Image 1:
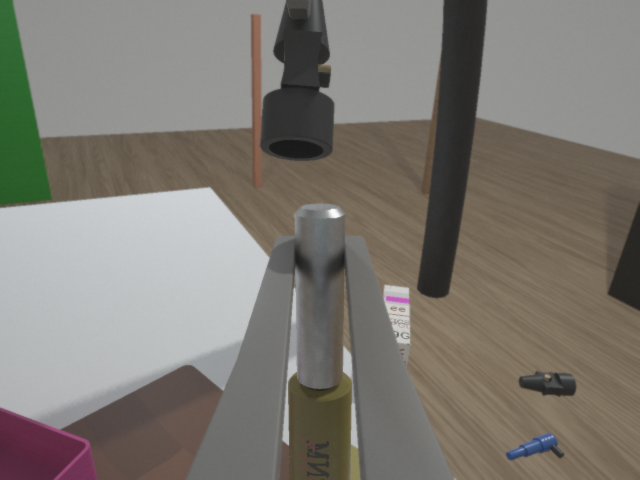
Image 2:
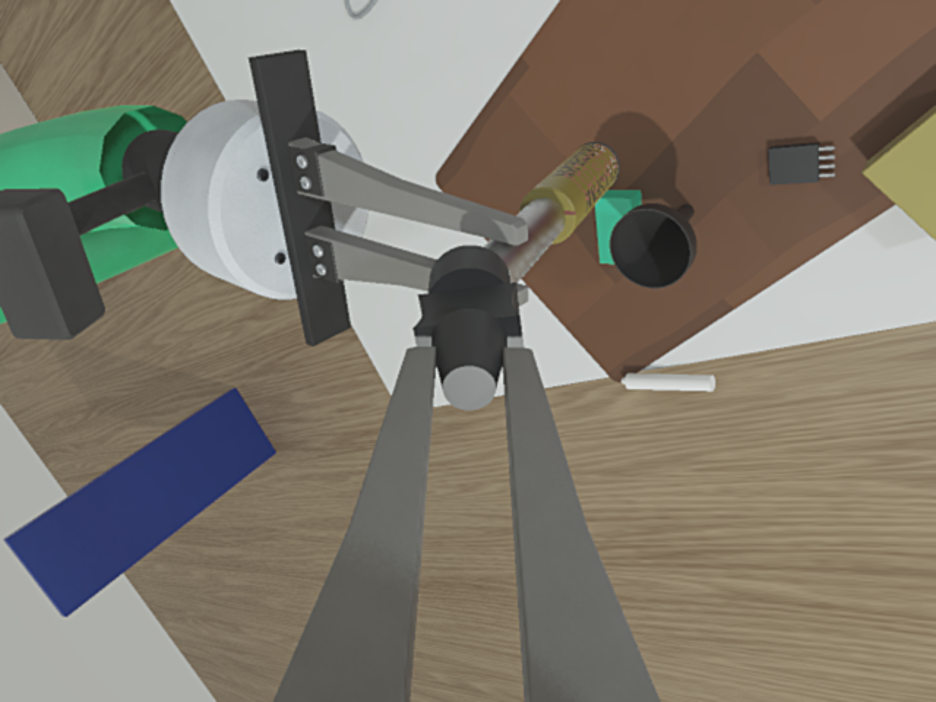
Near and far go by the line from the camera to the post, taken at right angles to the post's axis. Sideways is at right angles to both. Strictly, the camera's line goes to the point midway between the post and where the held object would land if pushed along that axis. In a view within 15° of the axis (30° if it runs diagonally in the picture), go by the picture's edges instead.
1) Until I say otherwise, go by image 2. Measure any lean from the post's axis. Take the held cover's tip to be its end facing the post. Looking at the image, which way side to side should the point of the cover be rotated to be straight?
Right

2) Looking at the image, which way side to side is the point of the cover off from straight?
Left

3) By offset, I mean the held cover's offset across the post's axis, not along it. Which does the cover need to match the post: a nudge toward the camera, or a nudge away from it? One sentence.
It needs a nudge away from the camera.

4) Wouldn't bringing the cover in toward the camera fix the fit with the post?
No

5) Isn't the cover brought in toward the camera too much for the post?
Yes
